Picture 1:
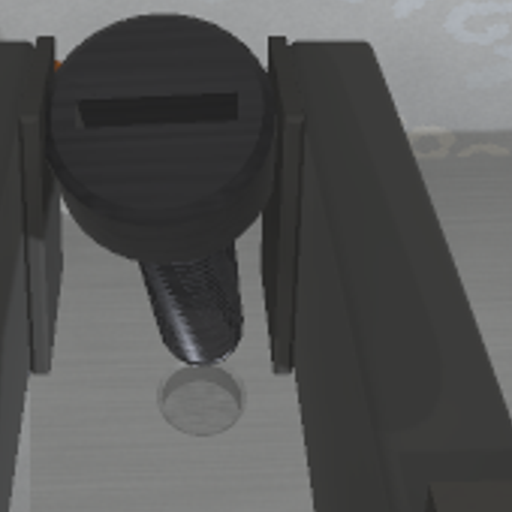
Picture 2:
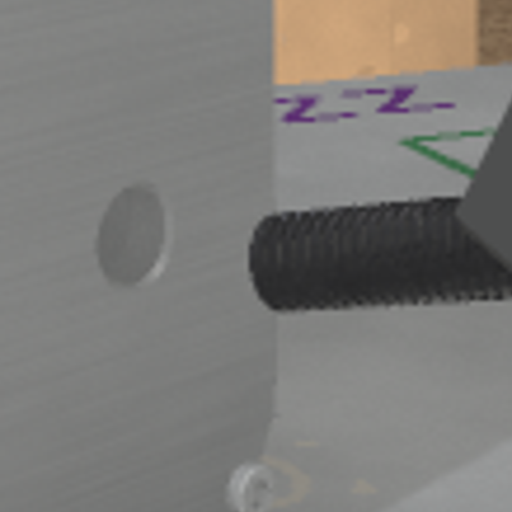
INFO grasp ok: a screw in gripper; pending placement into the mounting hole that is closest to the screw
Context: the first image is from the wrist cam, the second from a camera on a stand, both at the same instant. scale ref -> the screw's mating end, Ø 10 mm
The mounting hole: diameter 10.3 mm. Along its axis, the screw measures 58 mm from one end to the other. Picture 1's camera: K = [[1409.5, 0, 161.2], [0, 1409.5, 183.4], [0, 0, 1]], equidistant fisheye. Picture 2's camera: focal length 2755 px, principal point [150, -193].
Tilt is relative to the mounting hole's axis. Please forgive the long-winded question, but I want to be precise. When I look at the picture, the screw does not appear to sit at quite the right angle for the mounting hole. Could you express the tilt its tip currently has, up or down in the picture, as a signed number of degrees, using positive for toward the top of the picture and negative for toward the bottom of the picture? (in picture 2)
-14°
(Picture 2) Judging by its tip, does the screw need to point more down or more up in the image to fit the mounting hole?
up
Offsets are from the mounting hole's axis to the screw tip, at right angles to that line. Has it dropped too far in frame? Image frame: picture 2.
No
